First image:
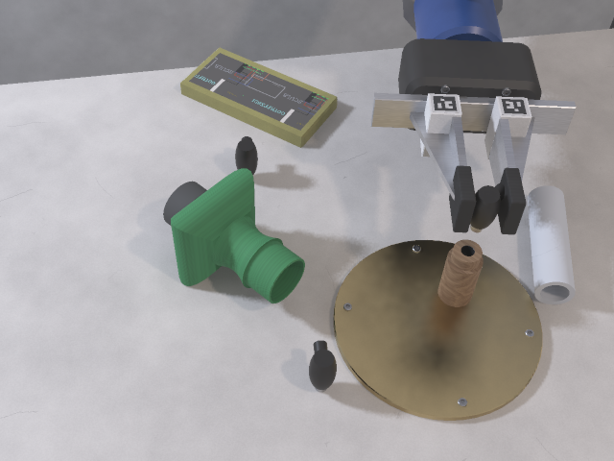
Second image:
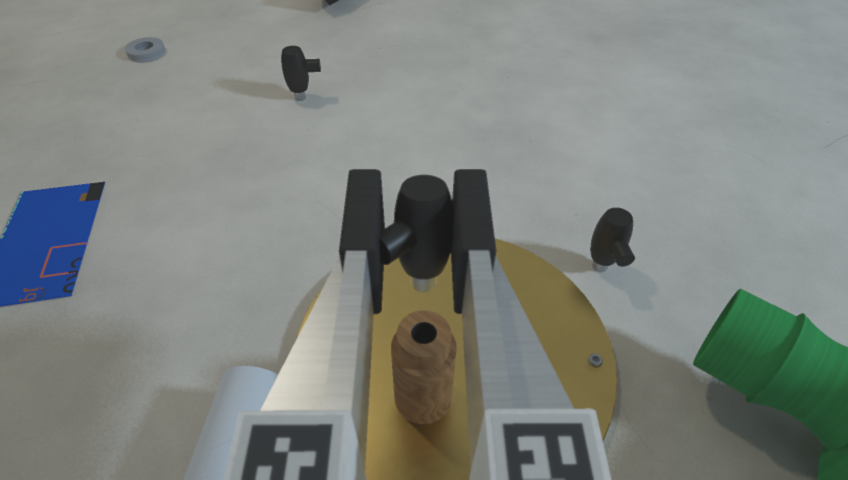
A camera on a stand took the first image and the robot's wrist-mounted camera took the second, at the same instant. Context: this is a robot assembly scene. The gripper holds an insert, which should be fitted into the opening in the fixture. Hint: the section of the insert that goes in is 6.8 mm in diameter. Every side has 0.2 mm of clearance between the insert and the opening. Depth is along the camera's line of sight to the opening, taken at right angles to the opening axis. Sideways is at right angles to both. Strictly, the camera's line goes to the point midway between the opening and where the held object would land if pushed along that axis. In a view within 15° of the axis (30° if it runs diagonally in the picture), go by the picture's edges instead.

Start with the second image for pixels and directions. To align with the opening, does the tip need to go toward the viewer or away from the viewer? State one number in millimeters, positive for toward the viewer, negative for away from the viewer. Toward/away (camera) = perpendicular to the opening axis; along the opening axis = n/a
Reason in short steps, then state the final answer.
The second image: tip at (423, 283), opening at (423, 332)
The first image: tip at (476, 227), opening at (467, 250)
Let g be the gap along the axis, d the offset away from the second image's camera, and s the offset to the right in the second image
s ≈ -0.3 mm
In the second image it looks 12.8 mm out along the axis: 0.54 g + 0.84 d = 12.8
In the first image it looks 13.0 mm out along the axis: 0.64 g - 0.73 d - 0.23 s = 13.0
Solving: g = 21.7 mm, d = 1.3 mm
So: 1.3

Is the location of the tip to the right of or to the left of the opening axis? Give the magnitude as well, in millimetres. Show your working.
Tip at (423, 283), opening at (423, 332)
Gap along the axis ≈ 21.7 mm
Pushed straight in, it lands at (422, 329)
Its miss has a component of 1.1 px to the left
Scale that way ≈ 3.41 px/mm
Offset = 1.1 / 3.41 = 0.3 mm
So: 0.3 mm left

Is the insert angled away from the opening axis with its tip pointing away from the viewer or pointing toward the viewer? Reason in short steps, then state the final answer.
If it were straight, the insert would be seen about 38° from end-on
It's seen about 45° from end-on
Its back end leans 45 - 38 = 7° away from the viewer, so its tip points toward the viewer
So: toward

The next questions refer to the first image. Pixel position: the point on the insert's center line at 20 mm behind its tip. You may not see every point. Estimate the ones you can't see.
(484, 206)

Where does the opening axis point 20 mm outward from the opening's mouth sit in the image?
(474, 227)

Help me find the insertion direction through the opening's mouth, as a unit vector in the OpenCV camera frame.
[-0.03, 0.64, 0.77]

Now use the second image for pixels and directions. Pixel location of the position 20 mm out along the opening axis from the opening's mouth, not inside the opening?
(424, 291)

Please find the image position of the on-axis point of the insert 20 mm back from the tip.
(423, 224)

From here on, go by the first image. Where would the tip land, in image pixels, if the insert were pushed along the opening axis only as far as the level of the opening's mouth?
(468, 252)
